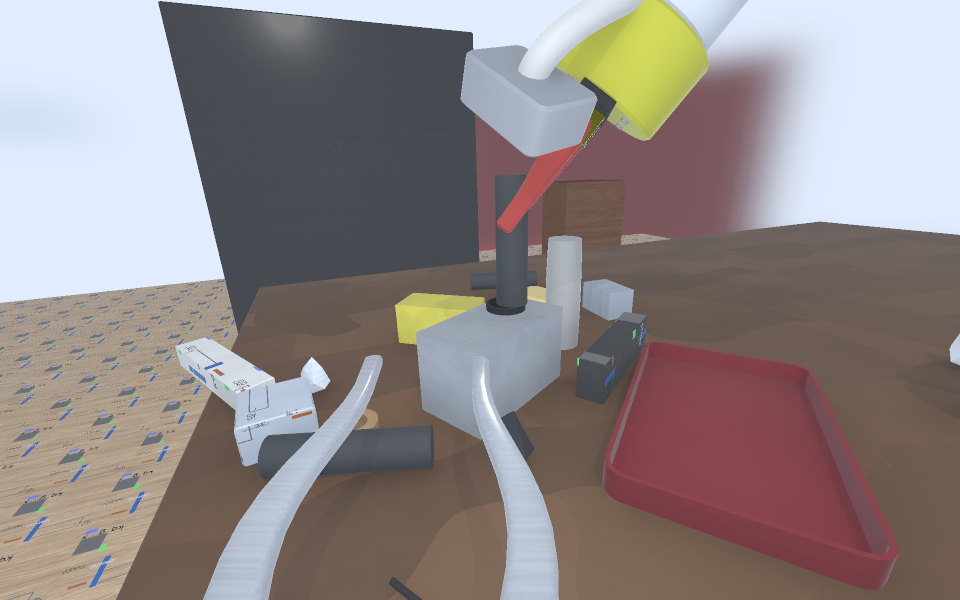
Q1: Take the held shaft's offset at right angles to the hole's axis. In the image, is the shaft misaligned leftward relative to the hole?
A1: No
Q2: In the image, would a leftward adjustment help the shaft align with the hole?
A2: Yes
